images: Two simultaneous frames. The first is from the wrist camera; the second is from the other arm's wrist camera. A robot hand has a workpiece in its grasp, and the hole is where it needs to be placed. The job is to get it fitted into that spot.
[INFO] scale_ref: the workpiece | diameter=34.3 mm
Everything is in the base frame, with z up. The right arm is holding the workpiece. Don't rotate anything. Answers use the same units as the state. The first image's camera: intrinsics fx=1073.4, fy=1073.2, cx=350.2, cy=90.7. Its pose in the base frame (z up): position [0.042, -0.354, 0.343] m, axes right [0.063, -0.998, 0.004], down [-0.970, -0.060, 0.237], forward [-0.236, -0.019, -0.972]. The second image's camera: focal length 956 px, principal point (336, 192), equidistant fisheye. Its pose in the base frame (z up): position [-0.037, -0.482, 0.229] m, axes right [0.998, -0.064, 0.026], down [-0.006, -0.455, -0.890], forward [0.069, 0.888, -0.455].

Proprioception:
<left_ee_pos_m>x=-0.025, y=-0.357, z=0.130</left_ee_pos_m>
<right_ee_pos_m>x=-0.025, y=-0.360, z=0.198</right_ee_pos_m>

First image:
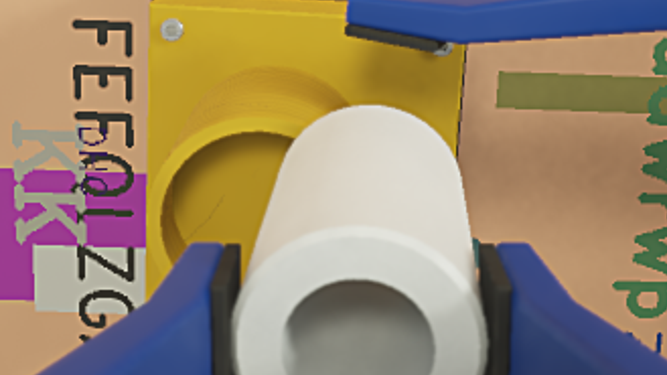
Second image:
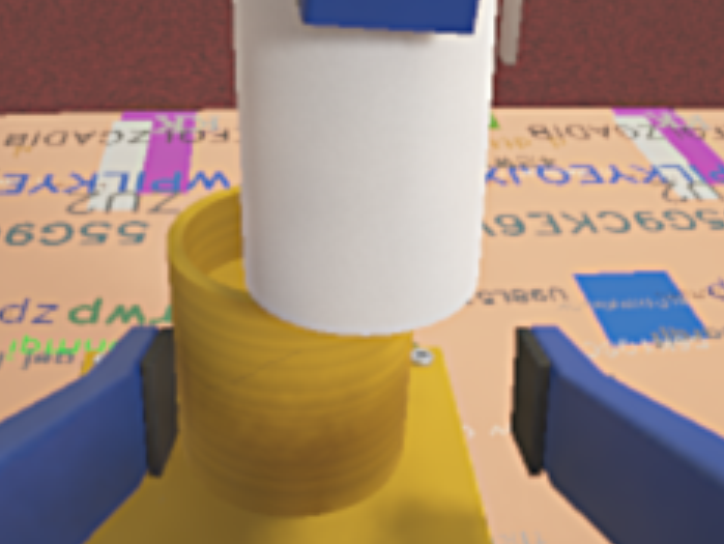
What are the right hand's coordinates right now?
x=-0.025, y=-0.360, z=0.198
